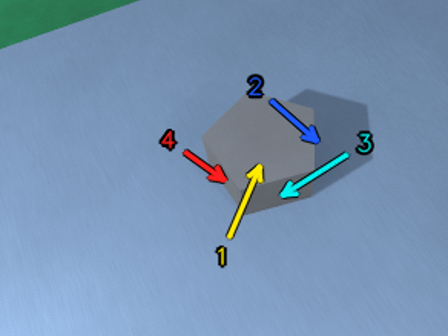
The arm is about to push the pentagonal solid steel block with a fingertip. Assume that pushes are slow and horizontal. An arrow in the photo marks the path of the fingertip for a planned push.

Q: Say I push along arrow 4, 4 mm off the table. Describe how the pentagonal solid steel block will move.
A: It slides, and turns counterclockwise by about 30° (seen from above).
